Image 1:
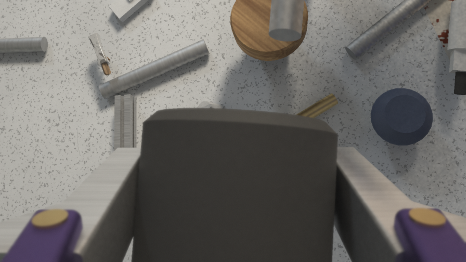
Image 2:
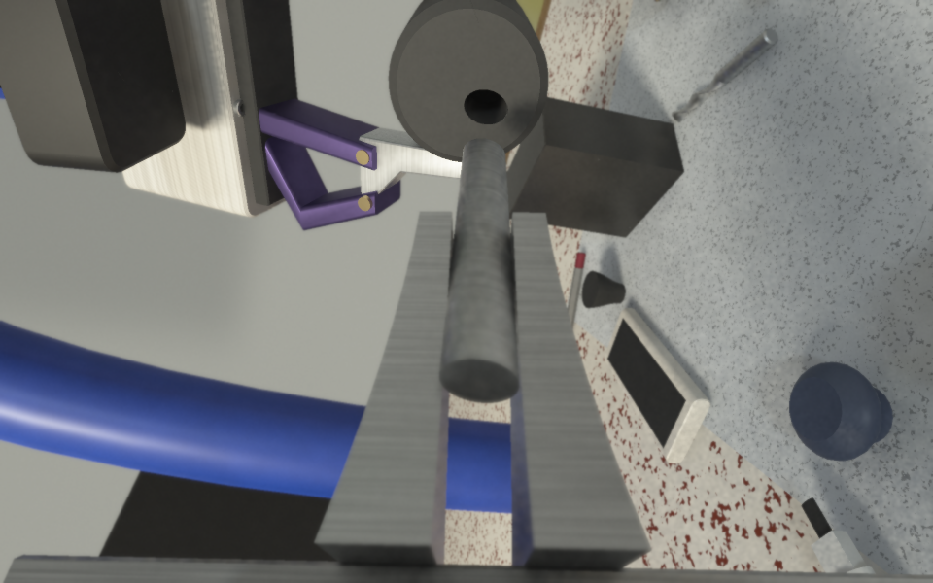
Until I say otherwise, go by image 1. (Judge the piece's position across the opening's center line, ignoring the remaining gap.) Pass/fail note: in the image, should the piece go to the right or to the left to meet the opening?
To the left

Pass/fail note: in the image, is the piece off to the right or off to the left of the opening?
Off to the right

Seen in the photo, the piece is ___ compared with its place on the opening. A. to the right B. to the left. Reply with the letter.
A
